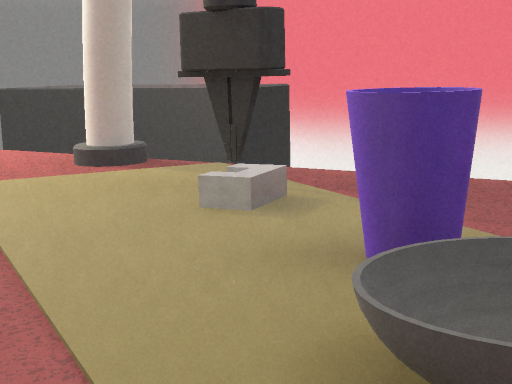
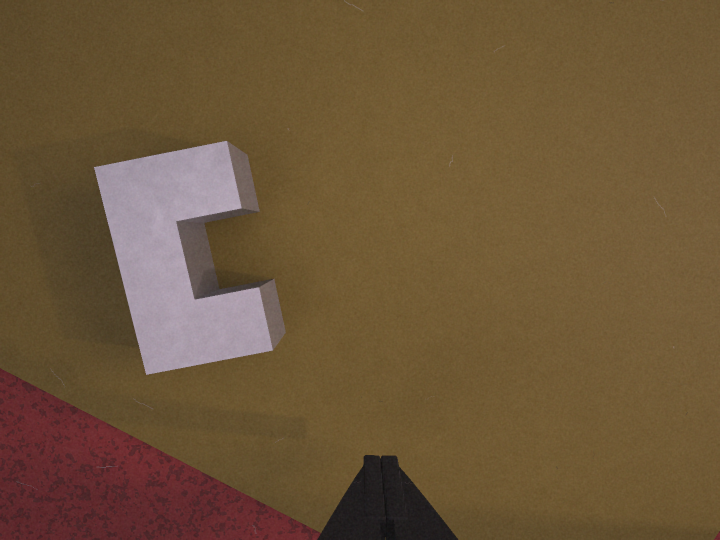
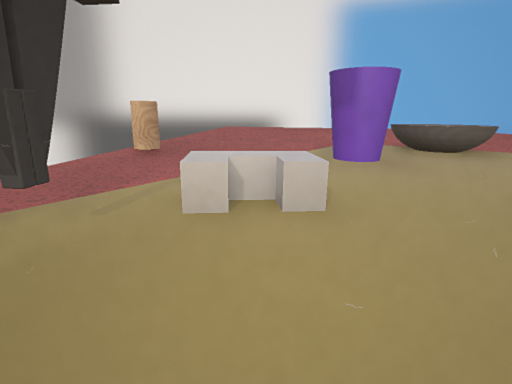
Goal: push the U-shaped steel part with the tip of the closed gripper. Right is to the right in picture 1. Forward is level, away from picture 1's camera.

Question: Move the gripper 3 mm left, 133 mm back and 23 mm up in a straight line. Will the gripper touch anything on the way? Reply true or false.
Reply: false
